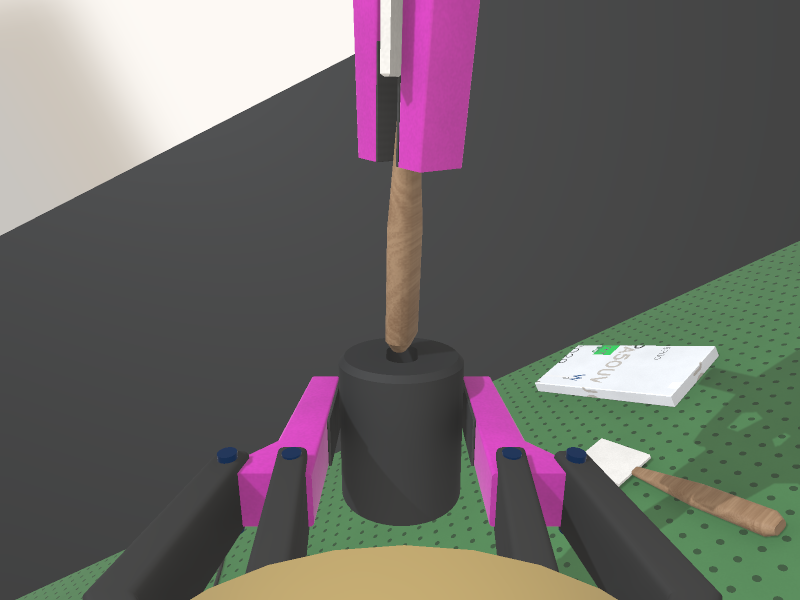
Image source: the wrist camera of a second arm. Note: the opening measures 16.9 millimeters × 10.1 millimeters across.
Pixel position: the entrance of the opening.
[402, 353]
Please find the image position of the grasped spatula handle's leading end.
[401, 346]
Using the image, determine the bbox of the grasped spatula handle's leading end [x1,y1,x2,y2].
[391, 339, 410, 352]
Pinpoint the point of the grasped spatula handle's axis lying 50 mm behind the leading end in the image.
[406, 191]
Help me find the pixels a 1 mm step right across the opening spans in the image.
3.1
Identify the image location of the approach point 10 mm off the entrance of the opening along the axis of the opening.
[402, 323]
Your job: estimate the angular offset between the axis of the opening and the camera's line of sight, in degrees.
70.8°
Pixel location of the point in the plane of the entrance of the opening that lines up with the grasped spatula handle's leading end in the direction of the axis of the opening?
[401, 350]
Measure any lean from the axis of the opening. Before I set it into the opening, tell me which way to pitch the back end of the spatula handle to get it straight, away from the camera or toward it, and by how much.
Away from the camera by 11.6°
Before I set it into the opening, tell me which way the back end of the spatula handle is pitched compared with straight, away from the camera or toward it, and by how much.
Toward the camera by 11.6°
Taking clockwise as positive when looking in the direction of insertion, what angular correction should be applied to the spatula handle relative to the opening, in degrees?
-23.5°
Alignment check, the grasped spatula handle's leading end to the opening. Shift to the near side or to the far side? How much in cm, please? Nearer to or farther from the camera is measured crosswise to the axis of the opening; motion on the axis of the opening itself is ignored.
near side, 0.3 cm
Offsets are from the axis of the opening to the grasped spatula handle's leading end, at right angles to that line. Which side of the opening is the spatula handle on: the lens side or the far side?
the far side
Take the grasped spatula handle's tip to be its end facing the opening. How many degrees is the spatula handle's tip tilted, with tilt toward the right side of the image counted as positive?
-1.5°
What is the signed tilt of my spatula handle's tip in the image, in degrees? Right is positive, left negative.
-1.5°
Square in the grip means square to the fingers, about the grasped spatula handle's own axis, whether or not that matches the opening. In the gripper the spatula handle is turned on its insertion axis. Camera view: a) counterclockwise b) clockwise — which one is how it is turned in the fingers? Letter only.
a
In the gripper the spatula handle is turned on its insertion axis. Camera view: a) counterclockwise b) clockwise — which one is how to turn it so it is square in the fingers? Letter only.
b
